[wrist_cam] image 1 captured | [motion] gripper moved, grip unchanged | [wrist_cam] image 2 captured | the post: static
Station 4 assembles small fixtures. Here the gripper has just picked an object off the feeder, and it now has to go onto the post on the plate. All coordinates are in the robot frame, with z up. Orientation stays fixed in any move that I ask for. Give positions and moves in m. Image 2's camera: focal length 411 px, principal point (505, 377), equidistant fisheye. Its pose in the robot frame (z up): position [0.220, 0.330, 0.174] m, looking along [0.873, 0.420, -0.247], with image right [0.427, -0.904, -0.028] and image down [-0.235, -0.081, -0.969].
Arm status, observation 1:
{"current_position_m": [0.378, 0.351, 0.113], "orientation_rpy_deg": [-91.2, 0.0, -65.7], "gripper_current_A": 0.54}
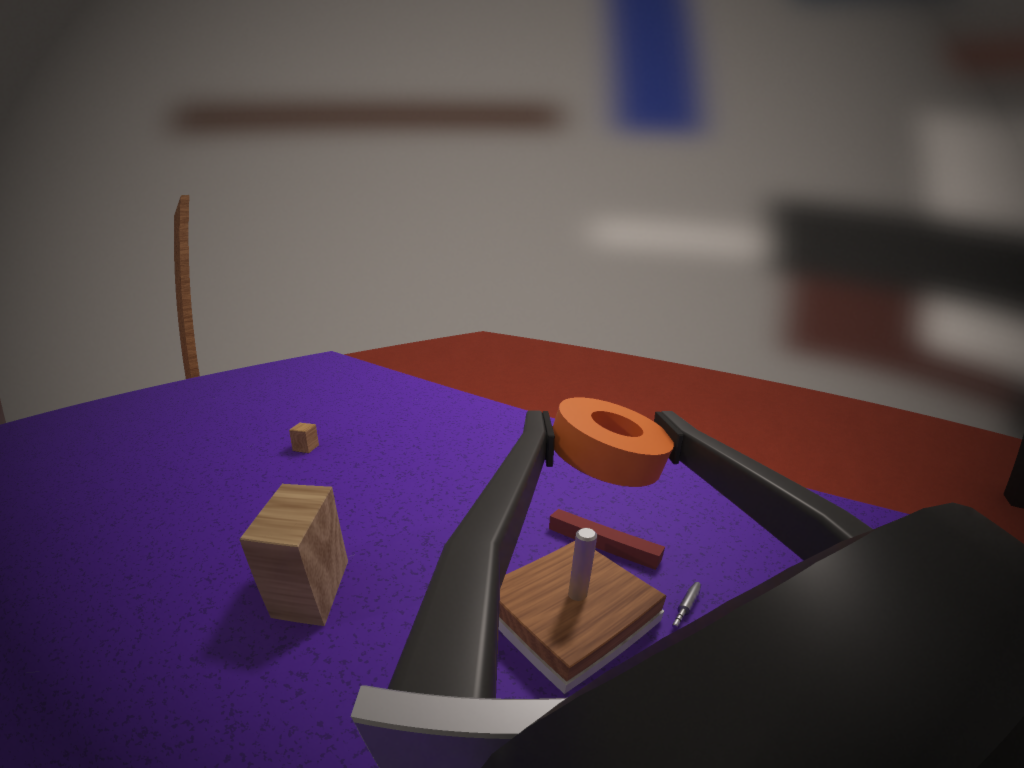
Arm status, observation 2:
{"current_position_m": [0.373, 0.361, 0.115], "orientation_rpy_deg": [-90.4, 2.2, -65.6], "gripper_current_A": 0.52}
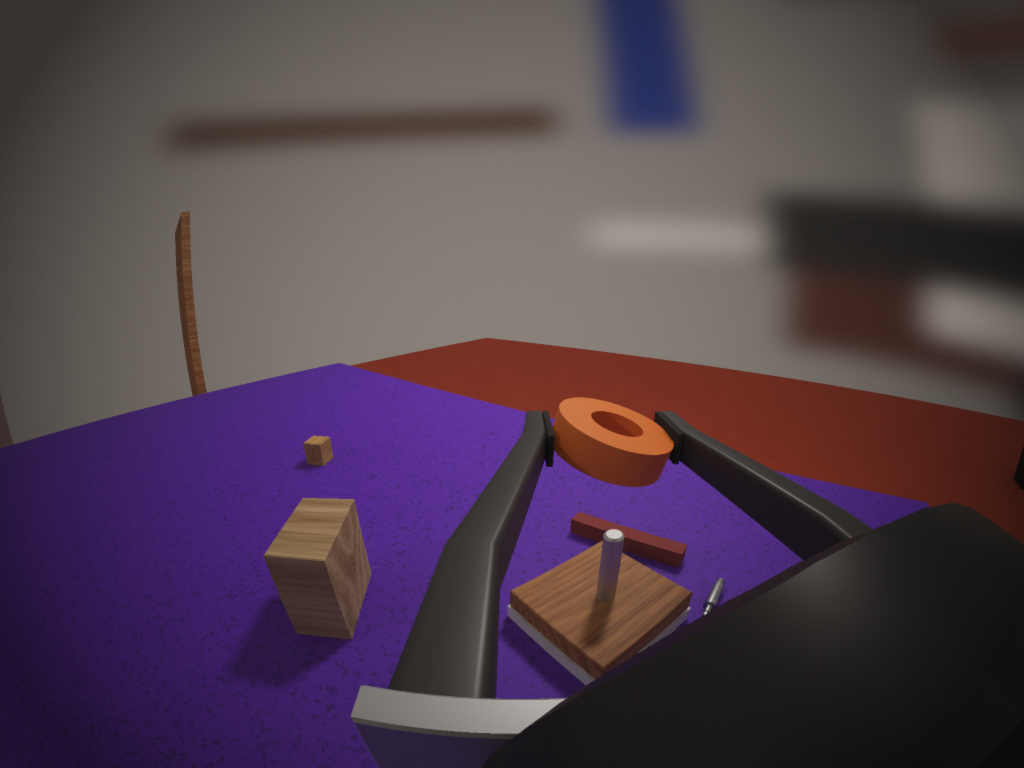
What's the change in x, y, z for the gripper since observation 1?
[-0.005, 0.010, 0.002]
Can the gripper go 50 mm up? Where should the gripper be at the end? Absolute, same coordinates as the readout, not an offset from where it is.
[0.373, 0.361, 0.165]
